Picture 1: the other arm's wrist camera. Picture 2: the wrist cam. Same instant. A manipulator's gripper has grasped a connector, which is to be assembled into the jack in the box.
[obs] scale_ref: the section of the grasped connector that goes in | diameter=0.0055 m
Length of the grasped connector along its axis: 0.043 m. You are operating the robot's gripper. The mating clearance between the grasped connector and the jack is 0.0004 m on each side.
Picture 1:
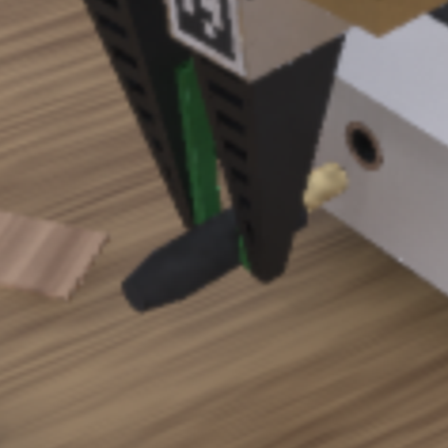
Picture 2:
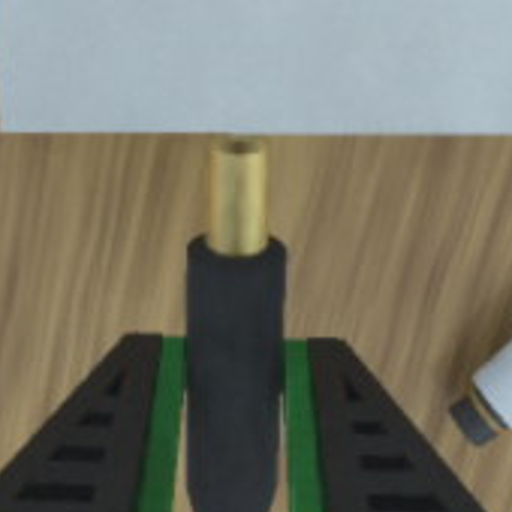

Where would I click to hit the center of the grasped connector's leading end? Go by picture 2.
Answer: [239, 134]
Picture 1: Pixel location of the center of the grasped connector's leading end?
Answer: [340, 174]
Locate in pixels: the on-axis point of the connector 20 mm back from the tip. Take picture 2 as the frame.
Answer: [234, 338]
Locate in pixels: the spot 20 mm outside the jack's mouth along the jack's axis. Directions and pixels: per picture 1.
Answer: [271, 199]
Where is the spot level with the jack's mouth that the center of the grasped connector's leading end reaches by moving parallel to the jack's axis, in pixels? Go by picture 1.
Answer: [363, 161]
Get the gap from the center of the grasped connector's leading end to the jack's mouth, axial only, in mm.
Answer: 5
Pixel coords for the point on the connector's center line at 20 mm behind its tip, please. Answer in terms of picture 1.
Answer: [247, 229]
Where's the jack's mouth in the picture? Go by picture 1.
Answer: [363, 146]
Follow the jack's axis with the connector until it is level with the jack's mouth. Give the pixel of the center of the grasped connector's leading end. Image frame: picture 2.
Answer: [240, 75]
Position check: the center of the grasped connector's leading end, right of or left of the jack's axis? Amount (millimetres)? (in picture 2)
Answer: 0 mm
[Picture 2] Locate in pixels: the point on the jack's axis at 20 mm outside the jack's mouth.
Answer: [237, 303]
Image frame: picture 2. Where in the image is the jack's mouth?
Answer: [242, 86]
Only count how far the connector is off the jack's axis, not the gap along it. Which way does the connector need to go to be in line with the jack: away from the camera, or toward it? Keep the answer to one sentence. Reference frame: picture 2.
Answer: It needs to go toward the camera.
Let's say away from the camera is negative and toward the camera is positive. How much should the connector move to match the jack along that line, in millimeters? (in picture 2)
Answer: +3 mm
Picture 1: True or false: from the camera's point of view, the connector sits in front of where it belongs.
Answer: False
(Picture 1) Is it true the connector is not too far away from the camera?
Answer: No
